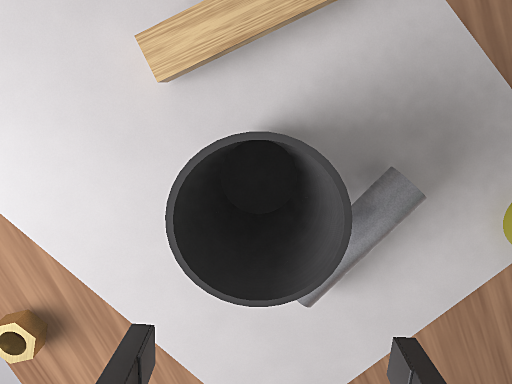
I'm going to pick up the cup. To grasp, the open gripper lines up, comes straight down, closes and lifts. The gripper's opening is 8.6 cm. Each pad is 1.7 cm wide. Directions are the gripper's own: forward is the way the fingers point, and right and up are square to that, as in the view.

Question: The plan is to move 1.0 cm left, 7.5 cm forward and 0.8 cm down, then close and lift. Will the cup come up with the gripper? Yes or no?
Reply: No
